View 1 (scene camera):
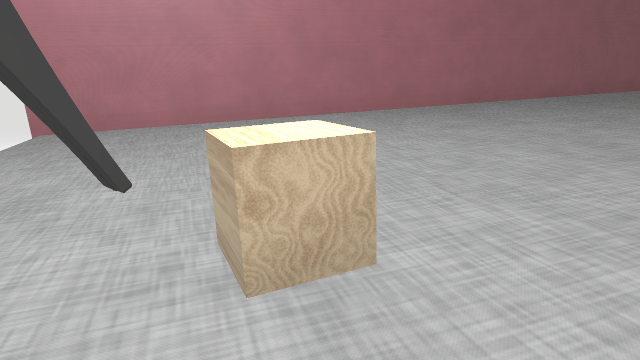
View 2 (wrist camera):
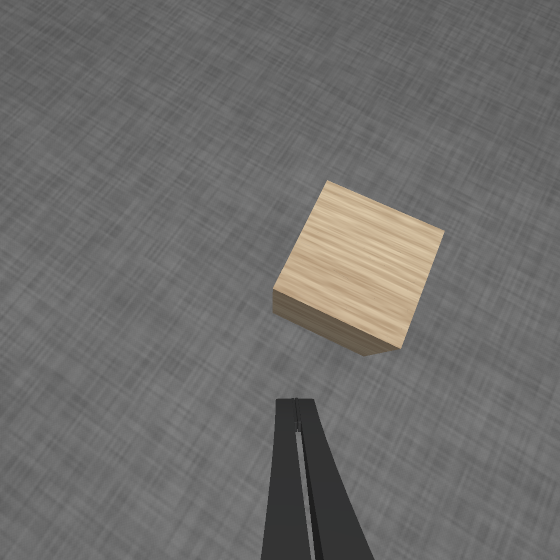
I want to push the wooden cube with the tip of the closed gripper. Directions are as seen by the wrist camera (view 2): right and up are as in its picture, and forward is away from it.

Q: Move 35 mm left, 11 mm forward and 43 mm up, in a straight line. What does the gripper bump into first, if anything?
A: Nothing

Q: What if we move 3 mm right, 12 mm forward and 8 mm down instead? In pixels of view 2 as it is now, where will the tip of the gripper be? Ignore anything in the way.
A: (299, 410)
